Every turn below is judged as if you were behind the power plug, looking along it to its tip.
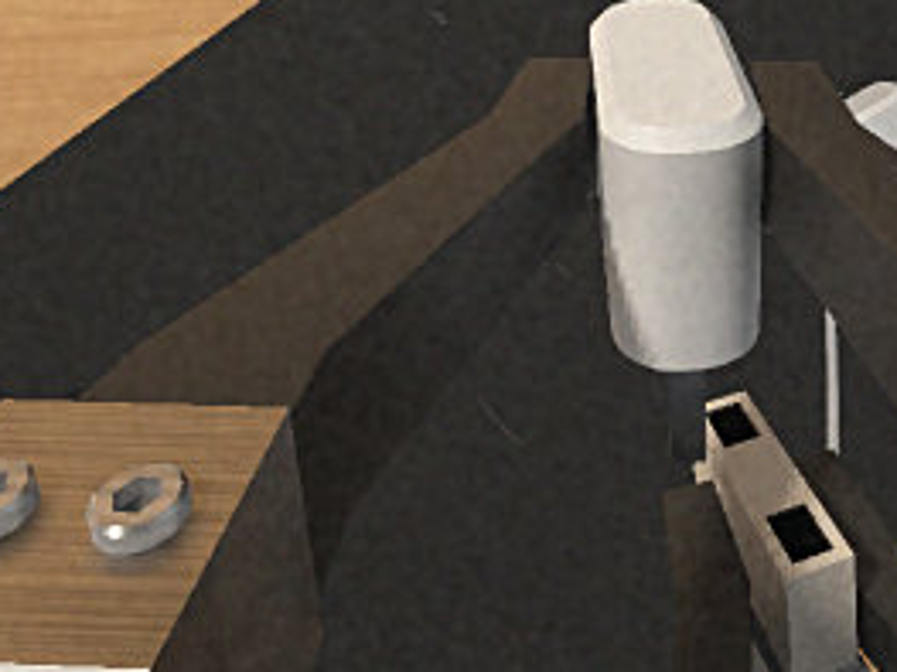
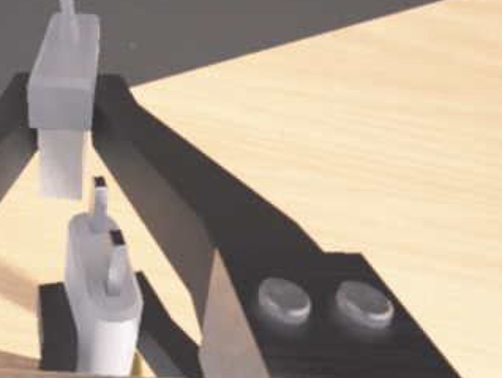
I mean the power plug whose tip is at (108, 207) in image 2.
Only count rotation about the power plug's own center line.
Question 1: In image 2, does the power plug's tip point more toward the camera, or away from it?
Toward

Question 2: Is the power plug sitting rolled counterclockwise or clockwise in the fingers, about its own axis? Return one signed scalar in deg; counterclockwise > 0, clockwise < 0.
7

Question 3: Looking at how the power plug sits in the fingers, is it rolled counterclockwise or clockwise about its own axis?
Counterclockwise
